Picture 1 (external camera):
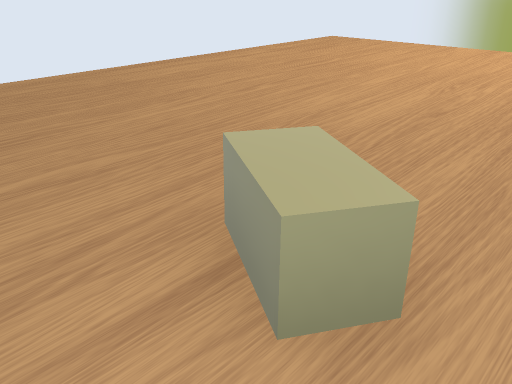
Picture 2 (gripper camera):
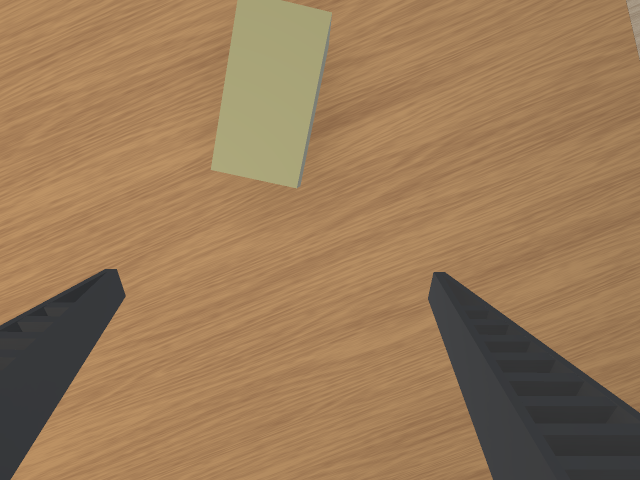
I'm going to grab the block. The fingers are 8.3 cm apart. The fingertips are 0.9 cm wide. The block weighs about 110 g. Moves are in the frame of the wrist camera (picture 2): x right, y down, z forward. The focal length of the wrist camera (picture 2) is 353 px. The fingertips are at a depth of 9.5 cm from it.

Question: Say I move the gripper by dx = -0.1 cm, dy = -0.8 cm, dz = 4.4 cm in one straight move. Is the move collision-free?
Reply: Yes

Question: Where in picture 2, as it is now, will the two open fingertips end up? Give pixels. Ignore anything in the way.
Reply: (182, 249) and (394, 251)

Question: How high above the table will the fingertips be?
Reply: 7.2 cm
